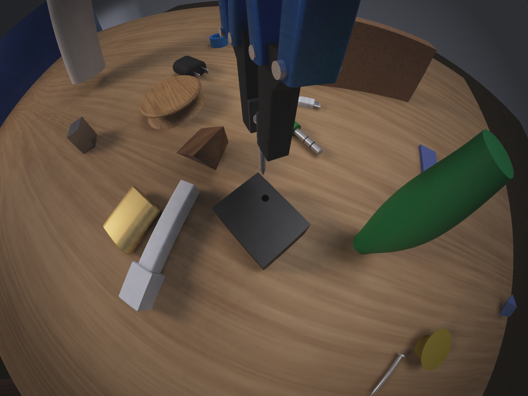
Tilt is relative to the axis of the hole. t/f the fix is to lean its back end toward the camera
true

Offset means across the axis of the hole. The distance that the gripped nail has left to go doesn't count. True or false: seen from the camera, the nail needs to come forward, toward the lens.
True
